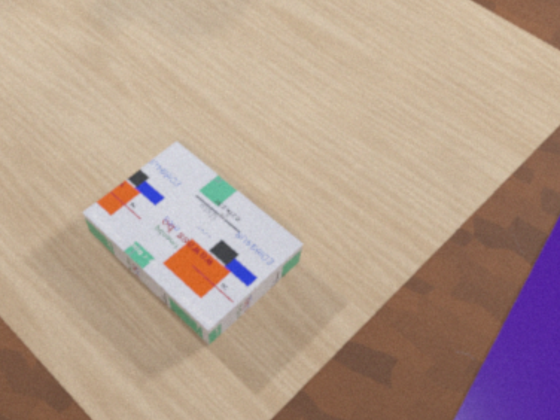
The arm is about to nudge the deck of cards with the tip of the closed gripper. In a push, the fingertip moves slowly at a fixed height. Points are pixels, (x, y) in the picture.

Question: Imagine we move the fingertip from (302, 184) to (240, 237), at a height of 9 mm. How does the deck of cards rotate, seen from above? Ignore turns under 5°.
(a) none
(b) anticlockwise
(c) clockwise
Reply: c
